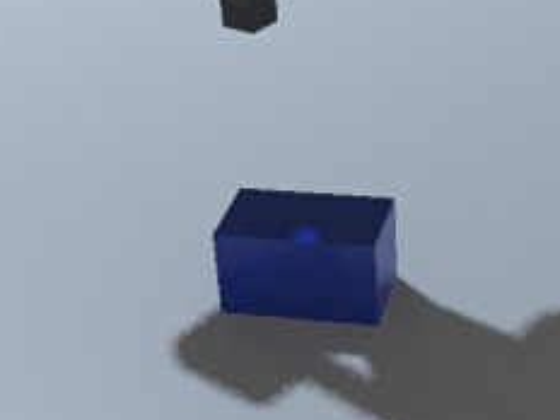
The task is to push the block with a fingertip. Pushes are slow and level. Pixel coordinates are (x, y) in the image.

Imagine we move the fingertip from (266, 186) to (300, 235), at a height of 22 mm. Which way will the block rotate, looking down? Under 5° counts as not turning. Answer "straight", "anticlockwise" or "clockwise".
anticlockwise
